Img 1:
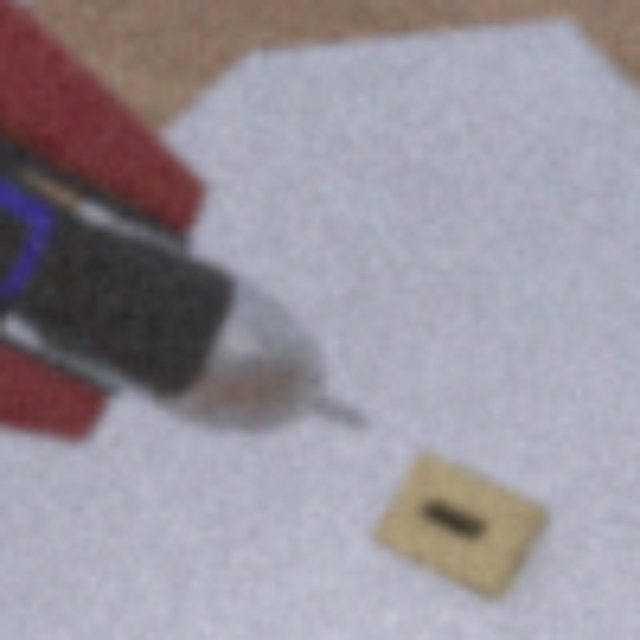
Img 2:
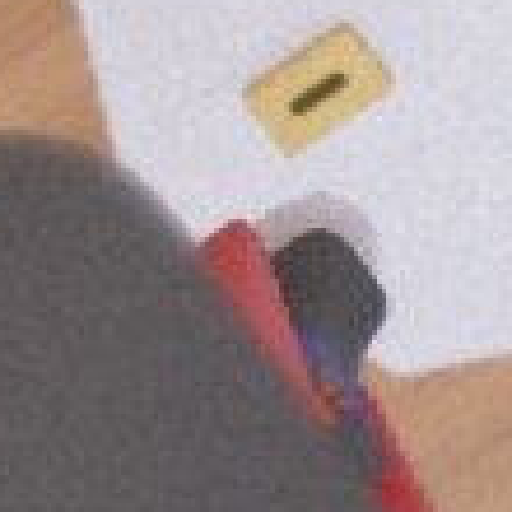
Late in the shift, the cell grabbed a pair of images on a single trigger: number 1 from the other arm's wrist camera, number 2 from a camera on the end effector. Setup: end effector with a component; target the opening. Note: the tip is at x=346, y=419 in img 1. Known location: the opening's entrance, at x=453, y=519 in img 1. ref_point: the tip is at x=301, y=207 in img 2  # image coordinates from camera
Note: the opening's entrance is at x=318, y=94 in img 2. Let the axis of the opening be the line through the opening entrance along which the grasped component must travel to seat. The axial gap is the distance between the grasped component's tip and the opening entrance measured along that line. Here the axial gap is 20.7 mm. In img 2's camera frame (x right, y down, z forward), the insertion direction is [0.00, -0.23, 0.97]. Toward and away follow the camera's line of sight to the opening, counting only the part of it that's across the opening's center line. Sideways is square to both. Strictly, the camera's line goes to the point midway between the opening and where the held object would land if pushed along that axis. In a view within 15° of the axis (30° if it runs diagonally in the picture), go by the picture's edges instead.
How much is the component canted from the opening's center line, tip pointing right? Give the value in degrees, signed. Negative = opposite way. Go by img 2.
4.2
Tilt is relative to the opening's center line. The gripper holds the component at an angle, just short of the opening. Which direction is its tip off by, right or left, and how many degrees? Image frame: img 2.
Right, 4.2 degrees
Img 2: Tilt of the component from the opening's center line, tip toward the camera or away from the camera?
Away
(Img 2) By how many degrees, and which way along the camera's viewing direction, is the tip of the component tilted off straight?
7.2° away from the camera
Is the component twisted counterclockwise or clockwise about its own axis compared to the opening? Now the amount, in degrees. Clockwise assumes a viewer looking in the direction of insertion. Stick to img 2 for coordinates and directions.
Counterclockwise, 2.0°
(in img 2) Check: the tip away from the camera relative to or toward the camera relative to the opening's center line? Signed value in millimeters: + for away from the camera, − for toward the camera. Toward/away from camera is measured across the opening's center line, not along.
1.3
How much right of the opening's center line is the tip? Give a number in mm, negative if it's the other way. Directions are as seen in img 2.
-2.4
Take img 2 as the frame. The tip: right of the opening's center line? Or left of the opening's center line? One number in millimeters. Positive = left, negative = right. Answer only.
2.4
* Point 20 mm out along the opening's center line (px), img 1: x=323, y=409
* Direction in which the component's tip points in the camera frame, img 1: [0.53, 0.32, 0.78]
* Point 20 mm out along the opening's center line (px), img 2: x=328, y=187
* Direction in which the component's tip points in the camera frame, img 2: [0.09, -0.11, 0.99]
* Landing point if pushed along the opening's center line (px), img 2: x=293, y=109
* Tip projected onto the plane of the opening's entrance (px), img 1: x=479, y=533
